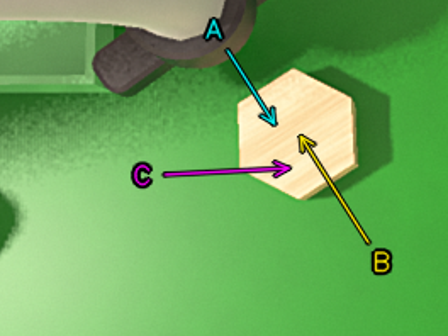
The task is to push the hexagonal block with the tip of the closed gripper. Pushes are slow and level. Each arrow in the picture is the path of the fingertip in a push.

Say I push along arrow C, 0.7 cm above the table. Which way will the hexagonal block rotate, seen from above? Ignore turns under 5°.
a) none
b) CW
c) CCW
c
